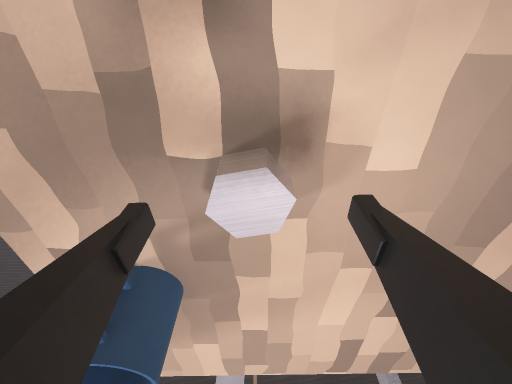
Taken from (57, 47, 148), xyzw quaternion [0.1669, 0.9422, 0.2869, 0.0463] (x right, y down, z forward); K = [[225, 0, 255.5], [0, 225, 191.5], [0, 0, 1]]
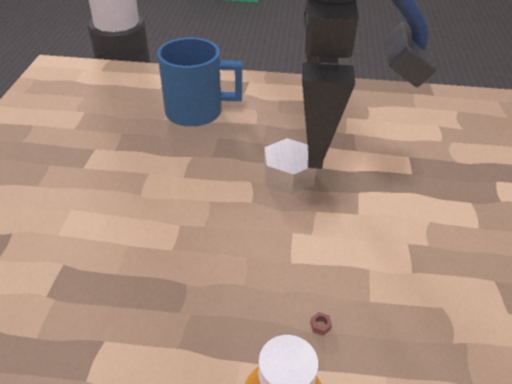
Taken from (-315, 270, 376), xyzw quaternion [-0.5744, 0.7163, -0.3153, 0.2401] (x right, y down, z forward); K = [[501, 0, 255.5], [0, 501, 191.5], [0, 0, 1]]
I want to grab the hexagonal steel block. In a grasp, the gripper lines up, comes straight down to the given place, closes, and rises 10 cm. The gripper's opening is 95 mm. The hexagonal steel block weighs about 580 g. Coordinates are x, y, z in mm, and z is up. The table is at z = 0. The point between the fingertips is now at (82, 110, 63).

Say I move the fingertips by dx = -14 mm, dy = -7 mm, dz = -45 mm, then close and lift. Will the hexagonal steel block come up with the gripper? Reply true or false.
false

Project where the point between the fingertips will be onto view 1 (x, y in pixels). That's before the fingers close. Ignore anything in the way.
(268, 150)

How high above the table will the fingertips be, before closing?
18 mm
